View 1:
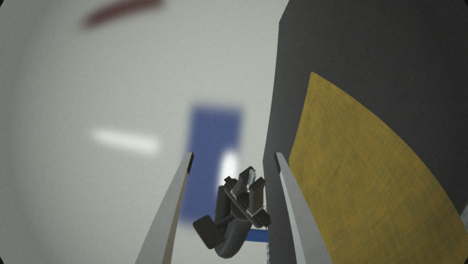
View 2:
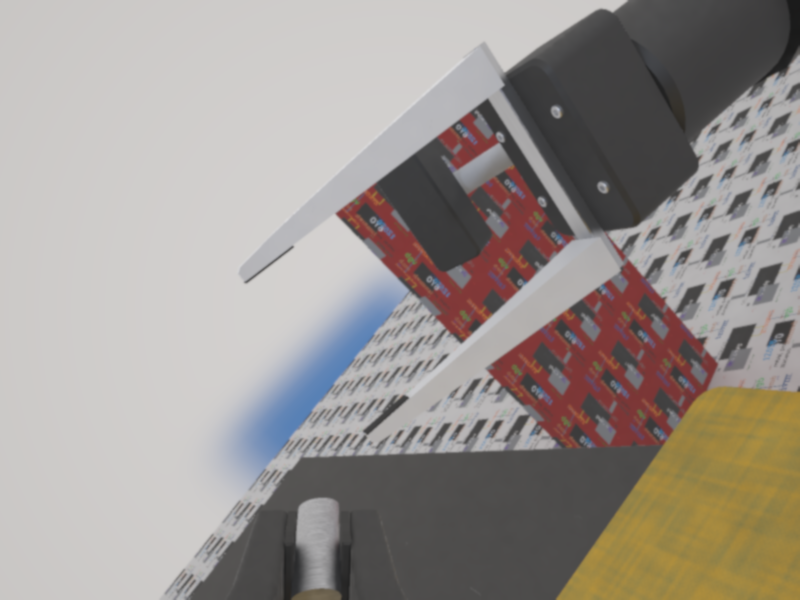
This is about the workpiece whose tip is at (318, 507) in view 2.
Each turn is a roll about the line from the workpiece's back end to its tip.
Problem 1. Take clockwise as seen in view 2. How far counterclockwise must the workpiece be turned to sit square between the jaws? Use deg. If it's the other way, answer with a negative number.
-7.3

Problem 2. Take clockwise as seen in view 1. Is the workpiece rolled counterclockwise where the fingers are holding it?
no

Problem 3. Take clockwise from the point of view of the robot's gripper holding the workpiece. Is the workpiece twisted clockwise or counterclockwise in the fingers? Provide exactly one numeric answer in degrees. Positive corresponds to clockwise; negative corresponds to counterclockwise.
-7.3
